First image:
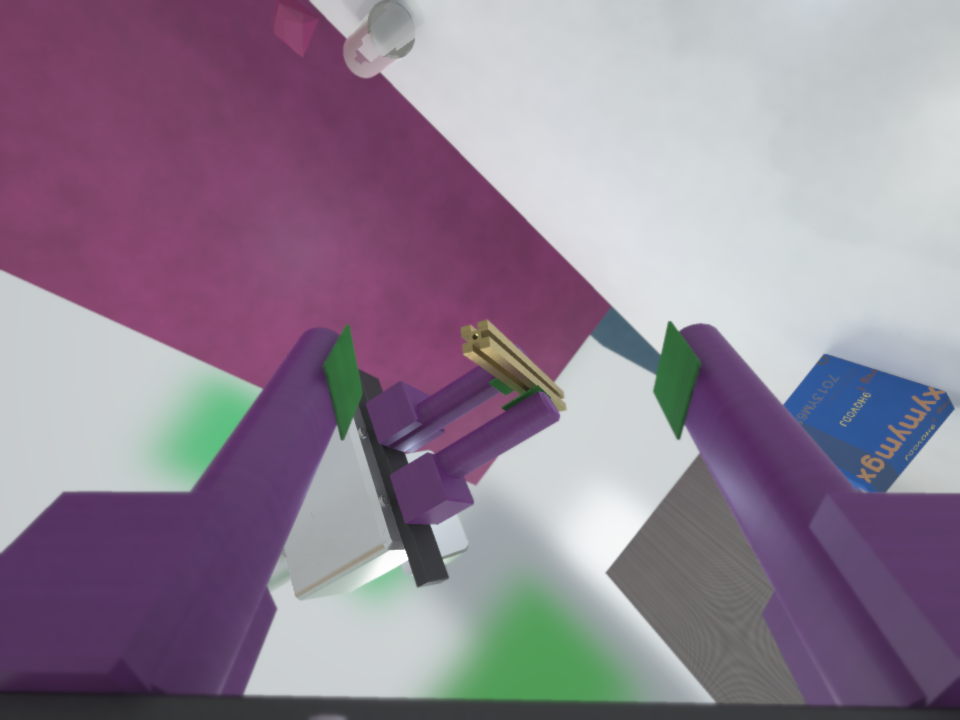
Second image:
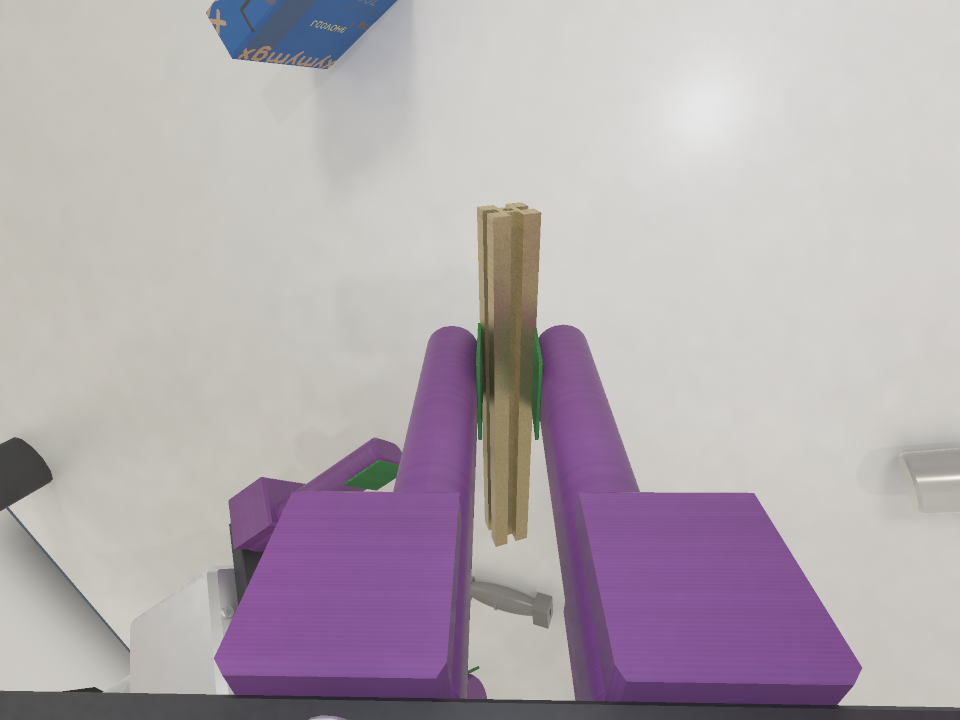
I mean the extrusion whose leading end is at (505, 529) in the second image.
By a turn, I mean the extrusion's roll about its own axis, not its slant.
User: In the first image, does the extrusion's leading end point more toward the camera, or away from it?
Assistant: toward

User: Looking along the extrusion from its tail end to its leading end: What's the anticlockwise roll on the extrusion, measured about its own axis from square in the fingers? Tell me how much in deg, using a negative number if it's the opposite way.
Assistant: 20

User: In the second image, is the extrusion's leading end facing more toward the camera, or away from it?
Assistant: away
